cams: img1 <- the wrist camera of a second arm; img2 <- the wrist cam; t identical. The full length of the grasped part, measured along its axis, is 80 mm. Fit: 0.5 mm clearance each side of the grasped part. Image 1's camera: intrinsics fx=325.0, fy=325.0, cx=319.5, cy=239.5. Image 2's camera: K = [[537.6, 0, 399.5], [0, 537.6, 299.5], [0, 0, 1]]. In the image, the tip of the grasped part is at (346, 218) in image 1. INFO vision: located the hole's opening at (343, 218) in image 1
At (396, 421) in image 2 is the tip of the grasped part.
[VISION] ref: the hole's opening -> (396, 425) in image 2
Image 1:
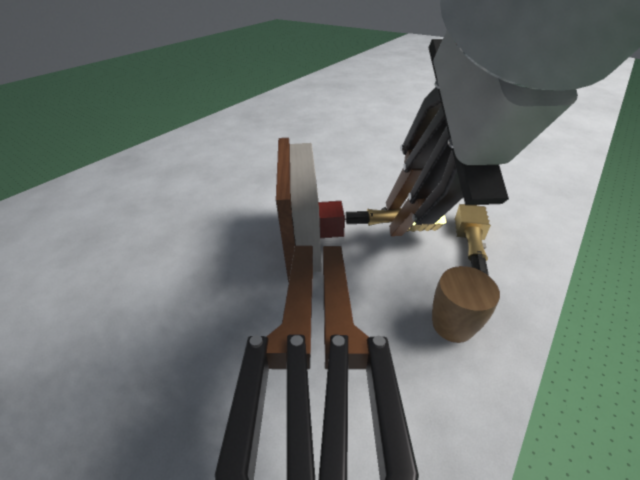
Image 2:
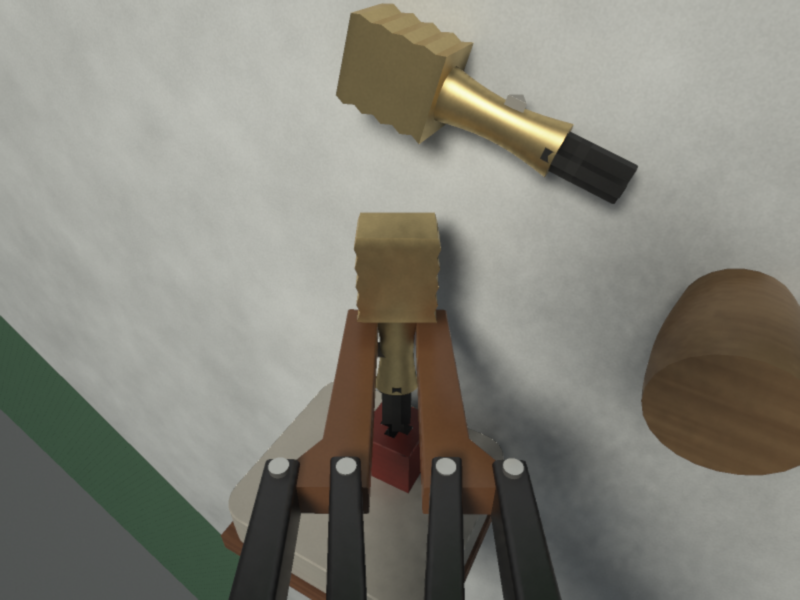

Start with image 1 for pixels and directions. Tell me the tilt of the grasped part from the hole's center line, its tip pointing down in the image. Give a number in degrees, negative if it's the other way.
-1.6
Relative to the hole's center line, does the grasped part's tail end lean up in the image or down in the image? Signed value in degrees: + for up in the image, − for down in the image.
-1.6
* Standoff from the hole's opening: 2 mm
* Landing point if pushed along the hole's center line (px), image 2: (396, 425)
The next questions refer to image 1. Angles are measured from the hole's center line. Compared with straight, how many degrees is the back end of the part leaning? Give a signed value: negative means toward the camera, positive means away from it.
+2.1°
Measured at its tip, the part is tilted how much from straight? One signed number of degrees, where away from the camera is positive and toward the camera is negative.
-2.1°
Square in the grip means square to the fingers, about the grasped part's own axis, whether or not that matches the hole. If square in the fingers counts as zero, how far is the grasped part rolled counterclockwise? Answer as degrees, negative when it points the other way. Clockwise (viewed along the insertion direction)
0.0
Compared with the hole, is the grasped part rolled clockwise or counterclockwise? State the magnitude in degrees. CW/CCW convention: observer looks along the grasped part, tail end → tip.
Counterclockwise, 28.5 degrees
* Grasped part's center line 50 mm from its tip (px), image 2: (397, 310)
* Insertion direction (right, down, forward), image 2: [0.00, 0.79, 0.61]
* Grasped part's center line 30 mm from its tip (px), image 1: (381, 216)
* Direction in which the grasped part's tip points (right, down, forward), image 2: [-0.01, 0.82, 0.57]
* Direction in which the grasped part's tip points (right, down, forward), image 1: [-1.00, 0.05, -0.07]
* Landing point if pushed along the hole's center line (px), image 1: (343, 218)
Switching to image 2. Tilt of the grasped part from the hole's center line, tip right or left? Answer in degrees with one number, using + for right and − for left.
-0.7
